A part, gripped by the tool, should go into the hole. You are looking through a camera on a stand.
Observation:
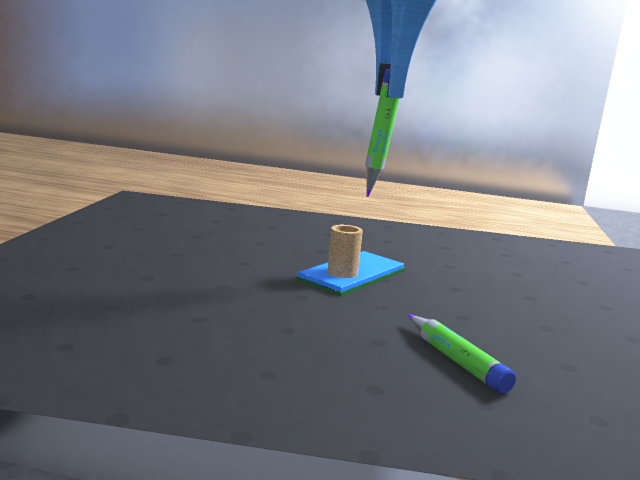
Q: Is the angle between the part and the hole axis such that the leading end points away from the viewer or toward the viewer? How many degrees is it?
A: 0°
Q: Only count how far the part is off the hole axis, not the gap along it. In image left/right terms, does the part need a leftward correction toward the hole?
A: Yes
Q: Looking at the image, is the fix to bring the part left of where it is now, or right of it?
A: The fix is to bring it left.
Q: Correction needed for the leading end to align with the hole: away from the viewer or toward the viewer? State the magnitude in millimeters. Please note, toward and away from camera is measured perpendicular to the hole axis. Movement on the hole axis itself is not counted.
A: Hard to tell from this view: probably between 1 mm away and 13 mm away. A closer look or another angle would help.
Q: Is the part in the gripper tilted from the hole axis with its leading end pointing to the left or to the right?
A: left
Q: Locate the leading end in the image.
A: [367, 196]
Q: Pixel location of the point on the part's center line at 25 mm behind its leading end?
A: [374, 164]
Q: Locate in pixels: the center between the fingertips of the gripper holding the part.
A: [388, 96]
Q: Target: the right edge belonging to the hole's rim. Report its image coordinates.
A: [358, 230]
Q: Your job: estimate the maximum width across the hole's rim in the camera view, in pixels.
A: 23 px
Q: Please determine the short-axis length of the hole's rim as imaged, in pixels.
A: 6 px
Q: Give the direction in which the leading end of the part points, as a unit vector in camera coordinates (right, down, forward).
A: [-0.19, 0.94, 0.30]
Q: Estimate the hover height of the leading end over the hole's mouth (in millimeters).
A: 28 mm
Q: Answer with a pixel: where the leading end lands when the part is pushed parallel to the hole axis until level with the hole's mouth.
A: [363, 232]
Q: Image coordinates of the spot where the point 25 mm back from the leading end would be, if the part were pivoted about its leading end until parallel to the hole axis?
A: [371, 164]
